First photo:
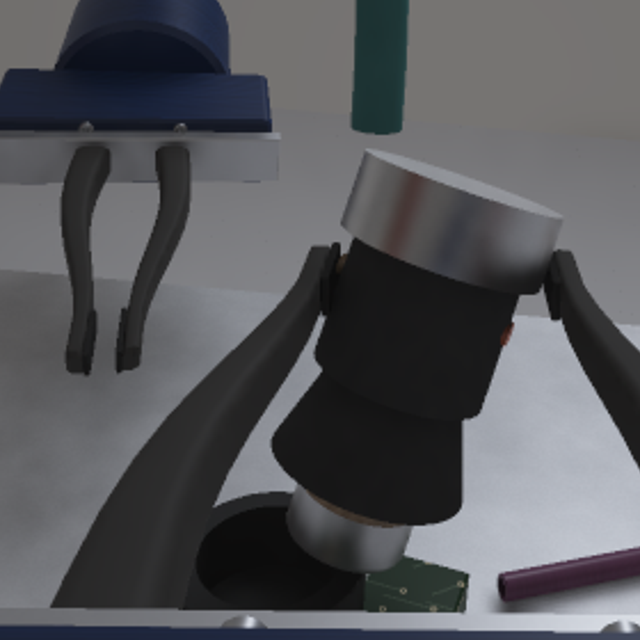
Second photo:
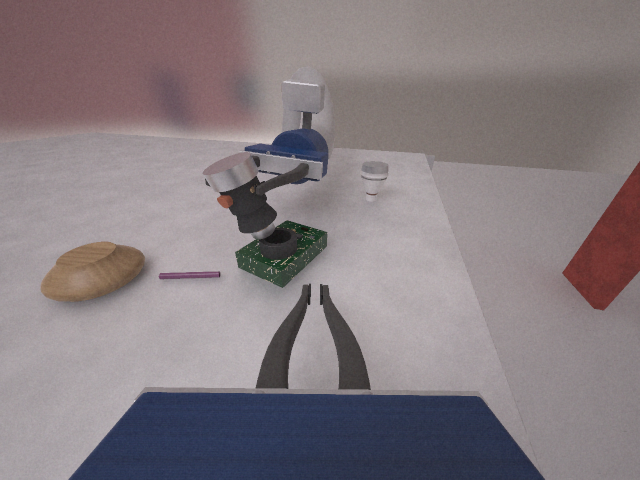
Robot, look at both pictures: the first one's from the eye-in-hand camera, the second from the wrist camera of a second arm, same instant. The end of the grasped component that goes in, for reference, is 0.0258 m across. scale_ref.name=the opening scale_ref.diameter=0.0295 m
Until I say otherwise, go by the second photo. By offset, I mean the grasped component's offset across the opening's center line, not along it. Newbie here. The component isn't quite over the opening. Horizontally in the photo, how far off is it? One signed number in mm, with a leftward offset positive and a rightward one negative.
+13.8 mm

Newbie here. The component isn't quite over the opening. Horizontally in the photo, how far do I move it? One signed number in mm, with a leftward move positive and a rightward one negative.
-13.8 mm

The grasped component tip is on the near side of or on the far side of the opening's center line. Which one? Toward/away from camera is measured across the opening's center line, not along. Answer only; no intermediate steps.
Far side

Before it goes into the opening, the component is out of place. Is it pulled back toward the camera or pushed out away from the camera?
Pushed out

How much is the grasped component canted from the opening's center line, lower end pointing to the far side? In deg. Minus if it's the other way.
3

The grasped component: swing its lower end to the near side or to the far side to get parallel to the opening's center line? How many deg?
Near side, 3°

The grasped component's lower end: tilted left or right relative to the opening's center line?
Right

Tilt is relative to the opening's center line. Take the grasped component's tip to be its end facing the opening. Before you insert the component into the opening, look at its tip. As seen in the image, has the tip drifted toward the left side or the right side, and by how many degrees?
The right side, 18 degrees
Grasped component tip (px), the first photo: (344, 536)
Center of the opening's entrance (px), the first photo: (270, 553)
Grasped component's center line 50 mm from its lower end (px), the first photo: (422, 306)
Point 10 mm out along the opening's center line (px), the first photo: (272, 509)
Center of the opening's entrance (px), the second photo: (277, 236)
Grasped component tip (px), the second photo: (264, 232)
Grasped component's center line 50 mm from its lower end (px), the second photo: (241, 190)
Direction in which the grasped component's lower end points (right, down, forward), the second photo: [0.28, 0.76, 0.59]
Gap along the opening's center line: 3.9 mm
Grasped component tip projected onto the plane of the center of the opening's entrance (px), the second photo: (264, 235)
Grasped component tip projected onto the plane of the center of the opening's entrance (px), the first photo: (343, 552)
